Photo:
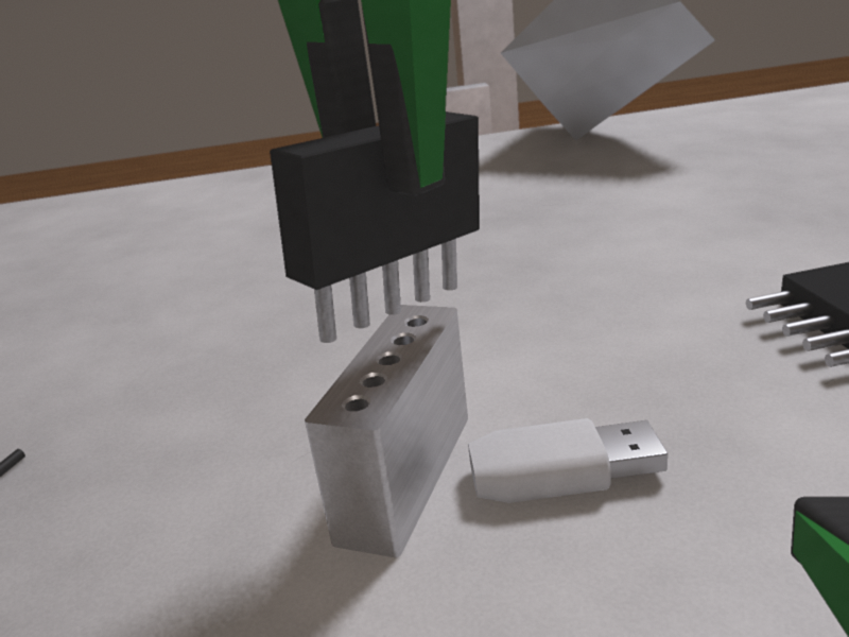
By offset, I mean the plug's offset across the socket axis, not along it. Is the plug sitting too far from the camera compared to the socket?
Yes
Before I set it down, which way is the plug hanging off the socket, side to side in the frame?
Right
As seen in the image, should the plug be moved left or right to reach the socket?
Left
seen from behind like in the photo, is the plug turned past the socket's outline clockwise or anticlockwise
clockwise
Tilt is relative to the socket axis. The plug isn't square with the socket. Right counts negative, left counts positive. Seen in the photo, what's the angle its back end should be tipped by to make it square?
4.1°
